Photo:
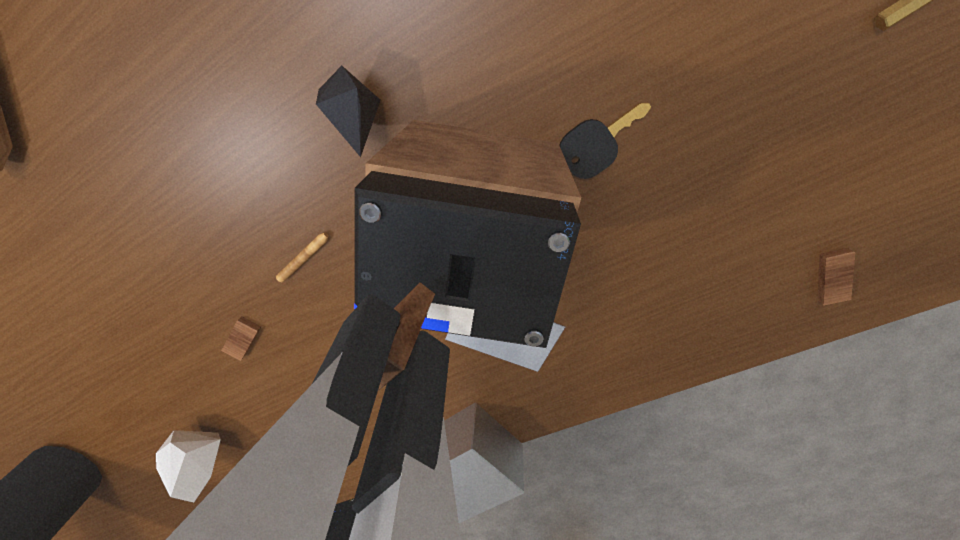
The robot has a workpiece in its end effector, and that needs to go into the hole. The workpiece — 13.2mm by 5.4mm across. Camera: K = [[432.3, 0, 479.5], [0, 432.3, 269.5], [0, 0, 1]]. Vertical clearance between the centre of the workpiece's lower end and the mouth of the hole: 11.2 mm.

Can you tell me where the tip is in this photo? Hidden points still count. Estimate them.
(414, 300)
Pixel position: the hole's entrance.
(460, 278)
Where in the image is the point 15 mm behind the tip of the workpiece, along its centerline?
(398, 334)
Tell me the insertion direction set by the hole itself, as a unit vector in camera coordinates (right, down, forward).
[0.06, -0.48, 0.87]
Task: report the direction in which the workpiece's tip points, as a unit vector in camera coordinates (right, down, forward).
[0.15, -0.53, 0.83]
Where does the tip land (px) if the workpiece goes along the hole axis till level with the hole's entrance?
(421, 280)
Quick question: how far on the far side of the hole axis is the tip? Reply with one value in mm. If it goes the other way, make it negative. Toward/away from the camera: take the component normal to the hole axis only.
4.6
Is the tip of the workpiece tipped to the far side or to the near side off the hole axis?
near side
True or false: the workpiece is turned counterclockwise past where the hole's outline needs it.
False
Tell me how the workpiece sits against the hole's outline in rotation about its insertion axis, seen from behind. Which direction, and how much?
Clockwise, 33 degrees
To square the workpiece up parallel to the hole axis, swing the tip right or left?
left
